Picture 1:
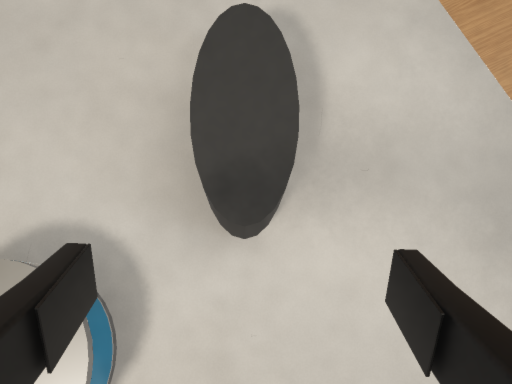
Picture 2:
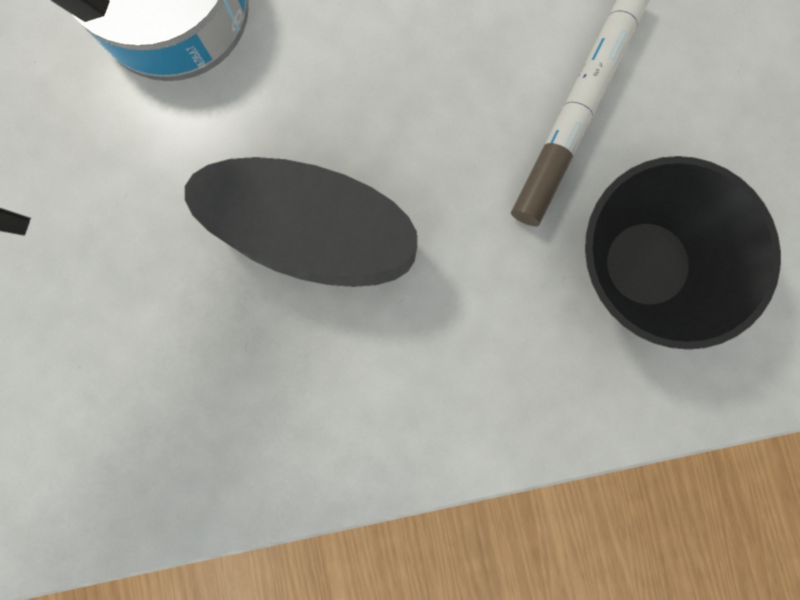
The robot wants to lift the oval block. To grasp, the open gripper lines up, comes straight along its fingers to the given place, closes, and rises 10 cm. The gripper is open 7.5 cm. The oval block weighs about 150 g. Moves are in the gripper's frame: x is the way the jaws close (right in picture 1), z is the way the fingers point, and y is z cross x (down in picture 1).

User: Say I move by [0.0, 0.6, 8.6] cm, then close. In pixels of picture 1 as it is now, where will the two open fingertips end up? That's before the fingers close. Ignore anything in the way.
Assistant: [164, 183] and [324, 187]

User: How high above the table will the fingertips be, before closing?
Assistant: 2.4 cm

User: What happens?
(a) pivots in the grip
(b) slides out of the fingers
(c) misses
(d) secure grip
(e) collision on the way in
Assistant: d

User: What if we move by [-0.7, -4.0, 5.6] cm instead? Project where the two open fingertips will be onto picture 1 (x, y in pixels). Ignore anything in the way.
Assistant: [121, 85] and [333, 91]

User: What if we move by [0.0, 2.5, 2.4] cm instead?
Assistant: [130, 297] and [353, 300]

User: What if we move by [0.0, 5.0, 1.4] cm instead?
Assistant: [127, 380] and [352, 382]

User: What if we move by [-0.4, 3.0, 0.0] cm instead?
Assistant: [92, 364] and [359, 367]
